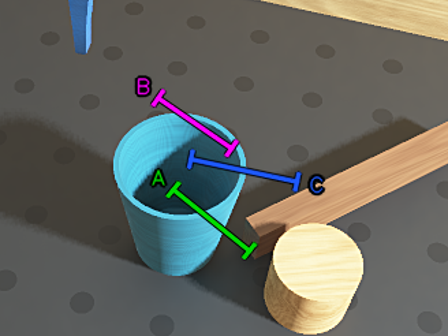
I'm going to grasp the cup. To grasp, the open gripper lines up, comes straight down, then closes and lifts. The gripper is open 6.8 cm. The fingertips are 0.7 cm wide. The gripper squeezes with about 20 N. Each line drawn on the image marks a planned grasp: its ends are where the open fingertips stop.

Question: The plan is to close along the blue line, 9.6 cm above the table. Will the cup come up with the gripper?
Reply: No.
